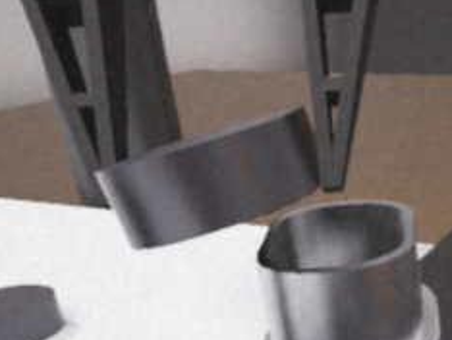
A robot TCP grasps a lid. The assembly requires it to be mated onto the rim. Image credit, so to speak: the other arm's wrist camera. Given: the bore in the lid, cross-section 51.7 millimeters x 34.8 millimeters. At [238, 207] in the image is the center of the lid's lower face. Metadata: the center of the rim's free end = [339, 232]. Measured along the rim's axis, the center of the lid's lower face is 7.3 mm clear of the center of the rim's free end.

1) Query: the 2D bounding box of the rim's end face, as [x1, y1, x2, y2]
[255, 199, 413, 273]
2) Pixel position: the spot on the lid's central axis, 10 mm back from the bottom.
[219, 163]
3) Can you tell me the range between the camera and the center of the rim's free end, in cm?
19.4 cm
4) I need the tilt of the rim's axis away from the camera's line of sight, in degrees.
72
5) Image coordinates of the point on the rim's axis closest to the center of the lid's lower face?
[334, 201]
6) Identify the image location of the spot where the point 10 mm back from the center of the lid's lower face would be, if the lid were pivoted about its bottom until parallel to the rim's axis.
[229, 162]
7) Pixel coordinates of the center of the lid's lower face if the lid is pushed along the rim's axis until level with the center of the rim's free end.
[244, 238]
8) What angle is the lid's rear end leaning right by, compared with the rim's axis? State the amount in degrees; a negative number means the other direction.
-11
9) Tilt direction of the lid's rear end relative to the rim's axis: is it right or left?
Left
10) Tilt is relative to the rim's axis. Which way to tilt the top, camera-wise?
Toward the camera.
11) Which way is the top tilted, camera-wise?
Away from the camera.
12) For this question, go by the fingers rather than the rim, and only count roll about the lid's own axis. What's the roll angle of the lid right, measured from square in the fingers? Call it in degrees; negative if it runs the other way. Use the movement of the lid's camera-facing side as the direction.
-1
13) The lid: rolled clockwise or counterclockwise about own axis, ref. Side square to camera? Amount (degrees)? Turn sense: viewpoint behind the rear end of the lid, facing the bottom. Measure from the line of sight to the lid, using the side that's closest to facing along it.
15 degrees clockwise
